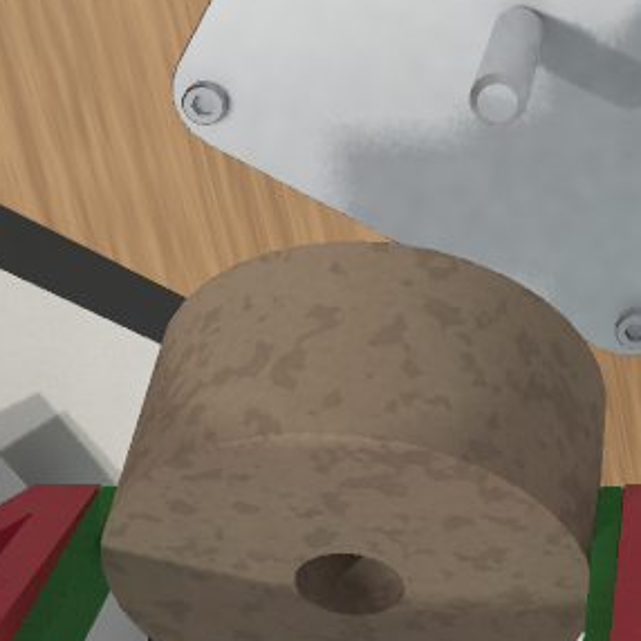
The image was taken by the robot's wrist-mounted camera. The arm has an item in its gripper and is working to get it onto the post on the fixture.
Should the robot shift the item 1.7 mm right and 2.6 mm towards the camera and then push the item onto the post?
No. That move goes the wrong way. Swing the item's tail end 6° left and 21° towards the camera, pivoting on its leading end. Shift the item 1.7 mm right and 2.6 mm away from the camera. Then guide it straight on.
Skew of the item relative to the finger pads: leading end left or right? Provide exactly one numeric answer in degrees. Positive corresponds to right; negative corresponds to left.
1
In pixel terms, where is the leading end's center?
[385, 391]
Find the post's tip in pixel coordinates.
[497, 103]
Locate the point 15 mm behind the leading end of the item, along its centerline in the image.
[353, 561]
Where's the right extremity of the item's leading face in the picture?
[598, 435]
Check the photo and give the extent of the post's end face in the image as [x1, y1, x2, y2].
[477, 84, 517, 121]
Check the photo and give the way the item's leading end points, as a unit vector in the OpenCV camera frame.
[0.01, -0.66, 0.75]
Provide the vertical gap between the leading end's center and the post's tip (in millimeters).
70.9 mm
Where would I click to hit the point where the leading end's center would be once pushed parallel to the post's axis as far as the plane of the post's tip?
[489, 77]
